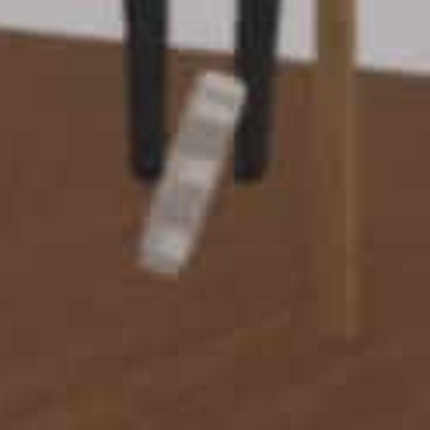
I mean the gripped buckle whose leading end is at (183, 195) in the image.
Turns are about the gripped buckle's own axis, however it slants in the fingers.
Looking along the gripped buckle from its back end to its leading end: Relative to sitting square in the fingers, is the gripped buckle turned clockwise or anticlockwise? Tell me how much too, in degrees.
20 deg anticlockwise
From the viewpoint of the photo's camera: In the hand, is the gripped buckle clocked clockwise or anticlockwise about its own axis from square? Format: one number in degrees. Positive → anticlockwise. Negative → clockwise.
-20
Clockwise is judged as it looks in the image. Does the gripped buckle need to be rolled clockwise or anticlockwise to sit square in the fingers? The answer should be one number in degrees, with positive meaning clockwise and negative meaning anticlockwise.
-20
